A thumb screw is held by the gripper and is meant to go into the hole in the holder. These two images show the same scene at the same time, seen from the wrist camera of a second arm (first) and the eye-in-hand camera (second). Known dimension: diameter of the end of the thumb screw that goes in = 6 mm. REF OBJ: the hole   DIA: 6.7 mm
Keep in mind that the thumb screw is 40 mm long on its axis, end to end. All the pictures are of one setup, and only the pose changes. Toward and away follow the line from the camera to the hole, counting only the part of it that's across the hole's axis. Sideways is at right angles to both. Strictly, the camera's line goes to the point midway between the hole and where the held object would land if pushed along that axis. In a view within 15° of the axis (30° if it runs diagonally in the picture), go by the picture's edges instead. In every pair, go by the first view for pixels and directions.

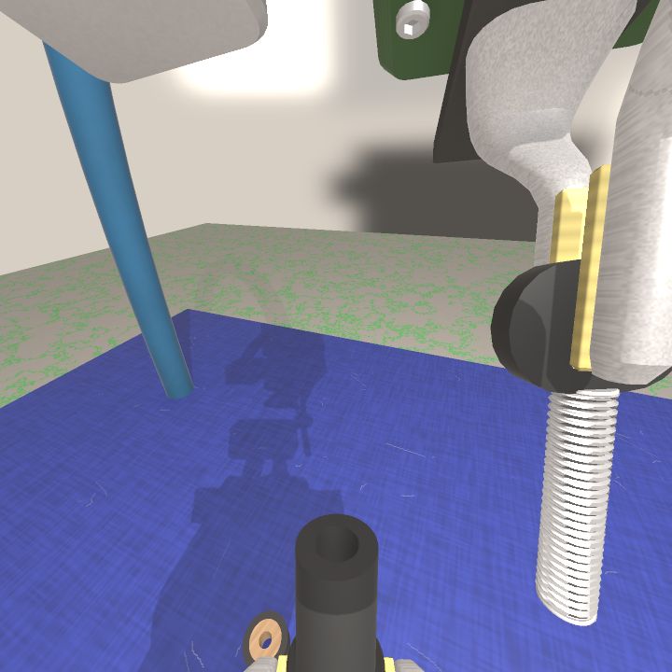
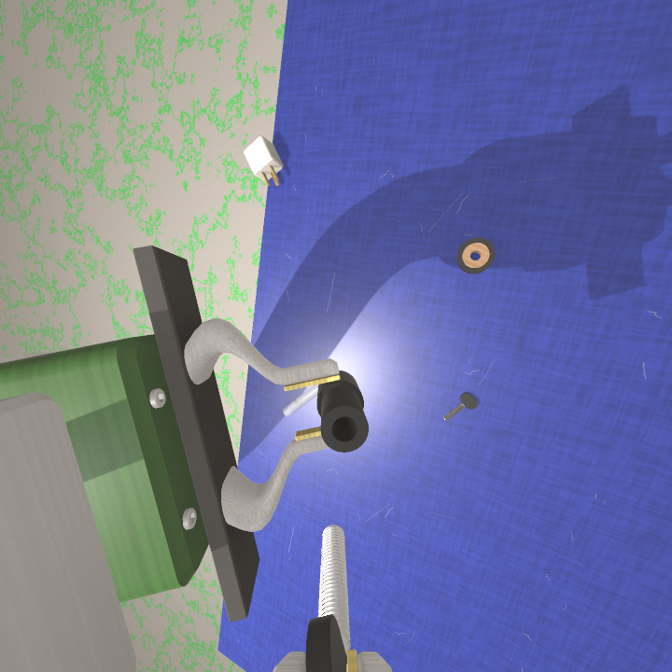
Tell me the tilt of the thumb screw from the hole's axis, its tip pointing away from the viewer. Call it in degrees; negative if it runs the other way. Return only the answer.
+2
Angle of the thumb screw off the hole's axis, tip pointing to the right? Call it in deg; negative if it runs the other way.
+2
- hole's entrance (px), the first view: (336, 542)
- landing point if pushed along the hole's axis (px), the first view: (564, 602)

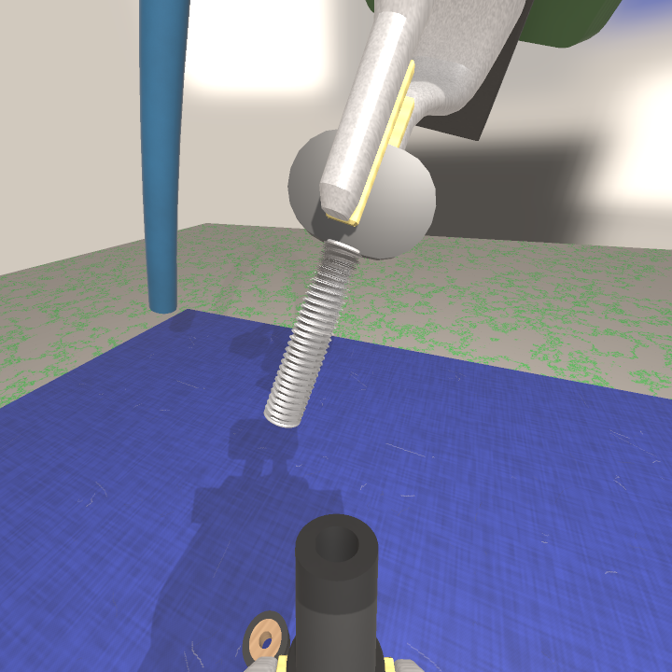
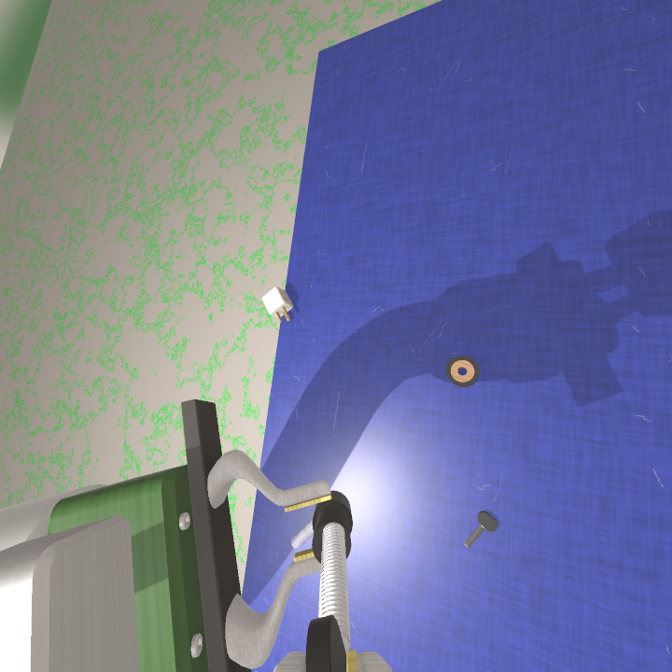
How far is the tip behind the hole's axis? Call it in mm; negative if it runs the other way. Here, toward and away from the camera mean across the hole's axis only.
+4
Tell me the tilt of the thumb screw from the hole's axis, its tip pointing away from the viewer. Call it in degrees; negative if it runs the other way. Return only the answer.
+7
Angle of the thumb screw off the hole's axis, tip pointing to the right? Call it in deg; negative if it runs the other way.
-19
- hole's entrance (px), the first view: (336, 542)
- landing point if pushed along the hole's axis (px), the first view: (283, 526)

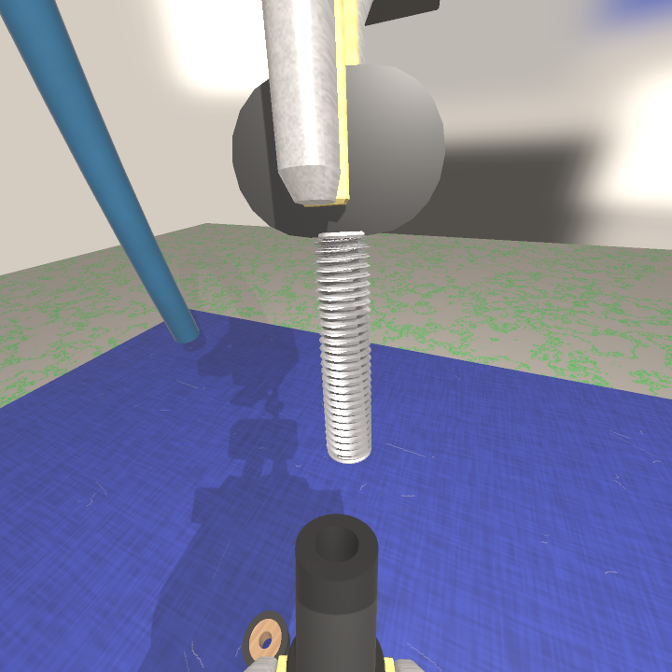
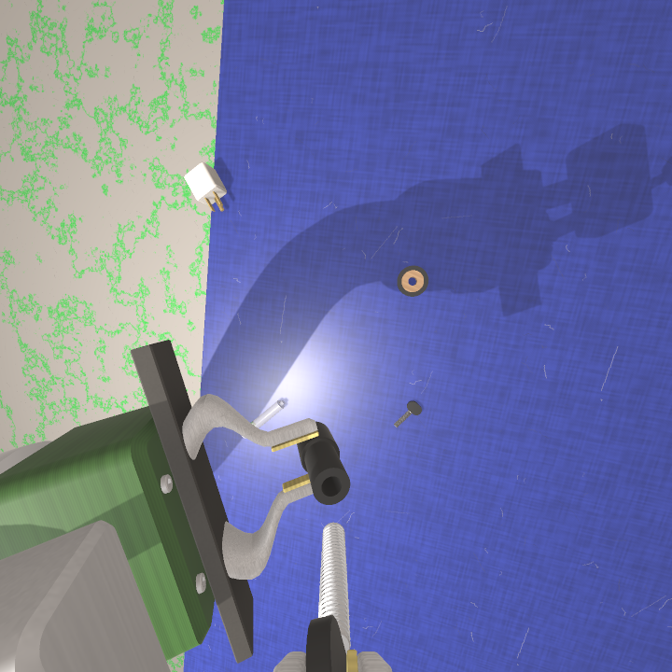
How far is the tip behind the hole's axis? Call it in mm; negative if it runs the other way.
-3
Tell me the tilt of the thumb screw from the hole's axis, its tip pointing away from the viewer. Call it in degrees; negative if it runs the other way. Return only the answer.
+12
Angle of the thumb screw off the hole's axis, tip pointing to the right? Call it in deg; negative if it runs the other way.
+3
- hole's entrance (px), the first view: (336, 542)
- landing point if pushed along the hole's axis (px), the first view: (347, 563)

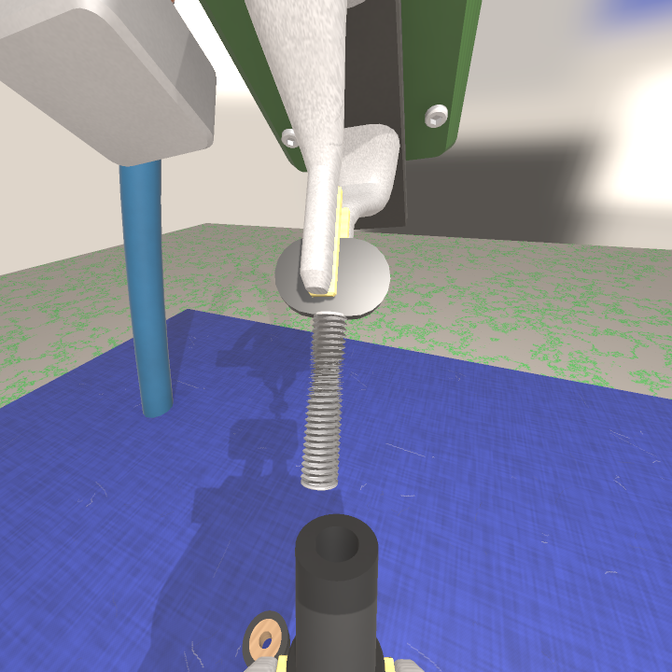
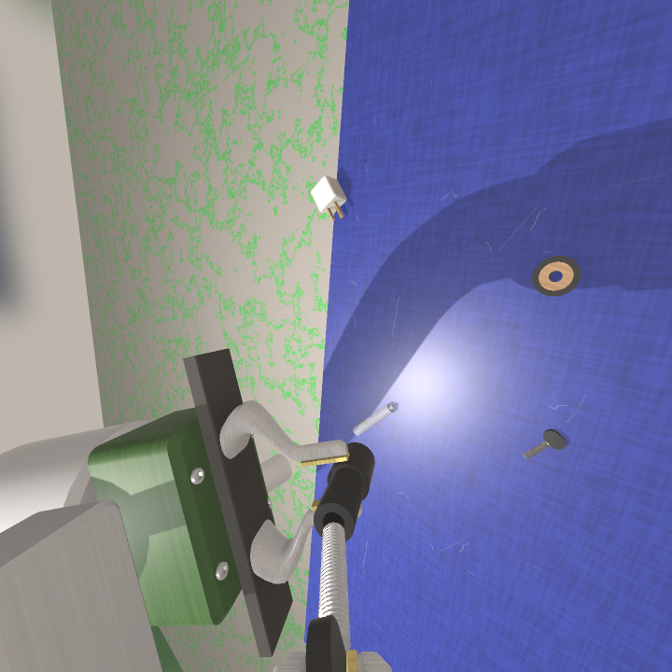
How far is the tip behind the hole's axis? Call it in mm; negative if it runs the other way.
+3
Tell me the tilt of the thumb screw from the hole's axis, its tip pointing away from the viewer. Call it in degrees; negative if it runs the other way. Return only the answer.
-14
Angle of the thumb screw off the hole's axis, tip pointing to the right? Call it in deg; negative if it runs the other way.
-3
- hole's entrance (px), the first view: (336, 542)
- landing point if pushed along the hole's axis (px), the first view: (319, 528)

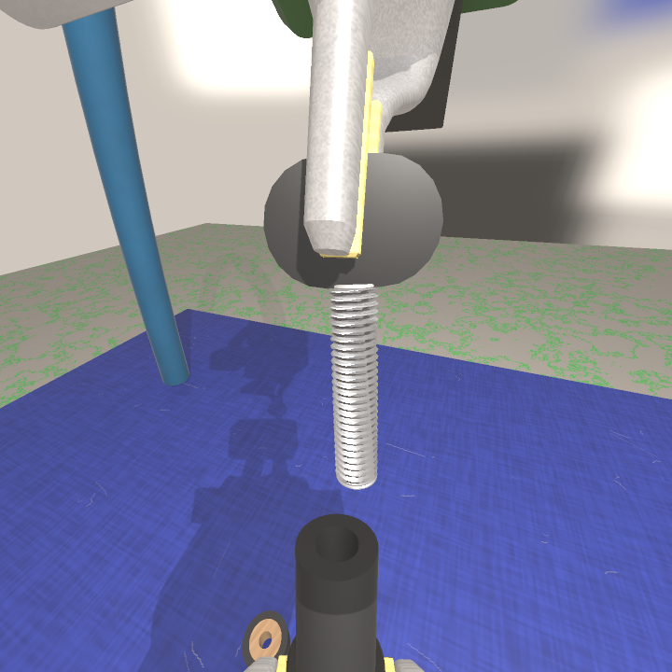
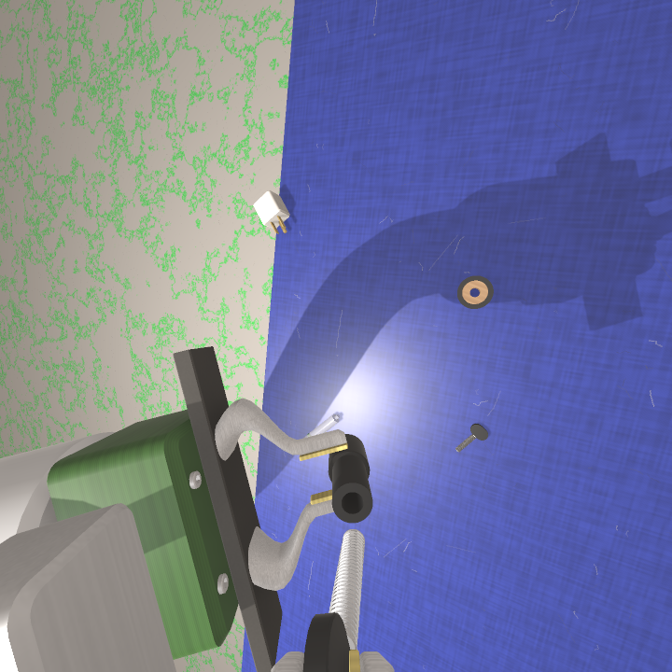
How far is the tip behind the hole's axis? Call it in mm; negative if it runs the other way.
-1
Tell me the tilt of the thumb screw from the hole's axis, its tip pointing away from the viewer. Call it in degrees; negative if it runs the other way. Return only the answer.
+9
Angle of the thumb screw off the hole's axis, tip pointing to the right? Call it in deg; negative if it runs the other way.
+2
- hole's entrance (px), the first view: (336, 542)
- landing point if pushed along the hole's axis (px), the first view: (355, 548)

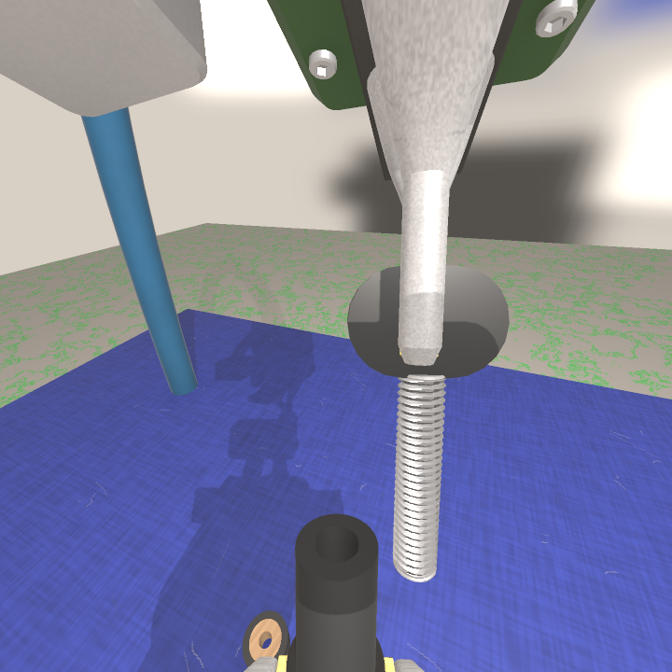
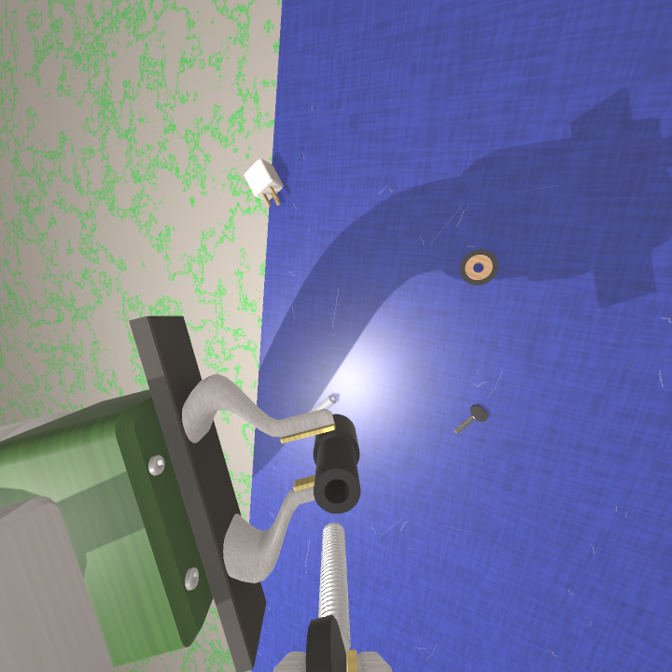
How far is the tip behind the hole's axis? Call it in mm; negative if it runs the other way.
-2
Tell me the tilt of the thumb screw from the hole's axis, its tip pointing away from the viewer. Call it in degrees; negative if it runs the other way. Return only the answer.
0
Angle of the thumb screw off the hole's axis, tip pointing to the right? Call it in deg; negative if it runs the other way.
0
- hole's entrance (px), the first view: (336, 542)
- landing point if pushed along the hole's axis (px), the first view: (414, 564)
